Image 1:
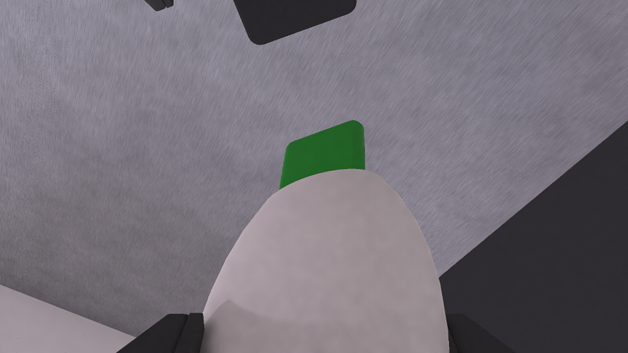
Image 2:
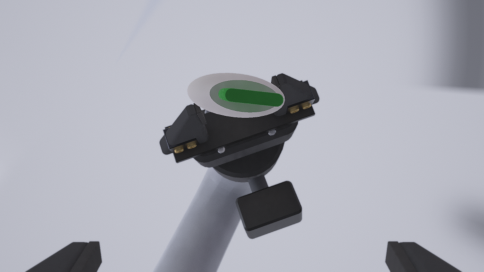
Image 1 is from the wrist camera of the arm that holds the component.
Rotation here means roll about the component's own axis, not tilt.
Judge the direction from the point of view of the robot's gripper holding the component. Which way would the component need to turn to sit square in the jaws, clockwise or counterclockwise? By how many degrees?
clockwise, 25 deg
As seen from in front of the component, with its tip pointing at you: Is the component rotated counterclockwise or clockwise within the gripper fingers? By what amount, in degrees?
clockwise, 25 deg
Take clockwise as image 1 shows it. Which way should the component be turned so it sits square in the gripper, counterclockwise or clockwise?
clockwise
